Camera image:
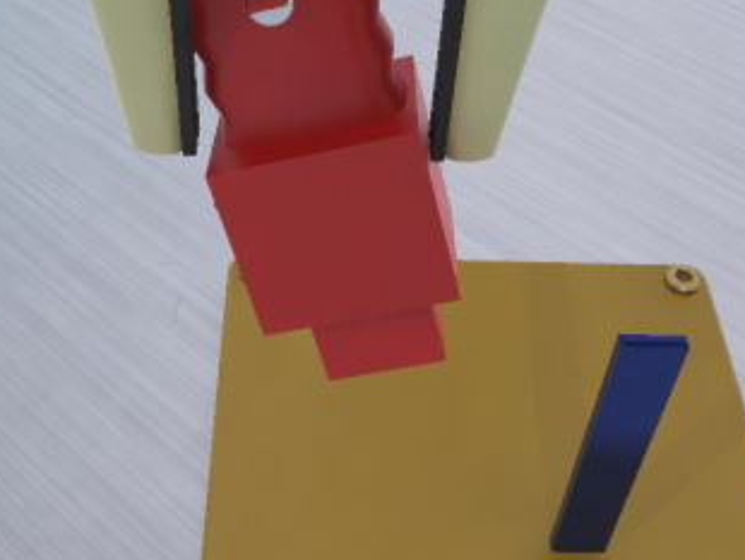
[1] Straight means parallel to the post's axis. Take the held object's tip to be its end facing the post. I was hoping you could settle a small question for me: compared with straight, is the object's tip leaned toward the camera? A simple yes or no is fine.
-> Yes
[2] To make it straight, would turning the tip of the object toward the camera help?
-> No
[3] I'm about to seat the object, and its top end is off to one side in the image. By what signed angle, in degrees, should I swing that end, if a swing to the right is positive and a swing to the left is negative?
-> 19.5°
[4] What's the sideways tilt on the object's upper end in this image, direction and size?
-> Left, 19.5°
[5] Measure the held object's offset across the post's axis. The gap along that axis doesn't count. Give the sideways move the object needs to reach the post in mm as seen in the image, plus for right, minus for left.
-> +29.6 mm
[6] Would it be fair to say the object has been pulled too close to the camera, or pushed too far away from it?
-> pulled
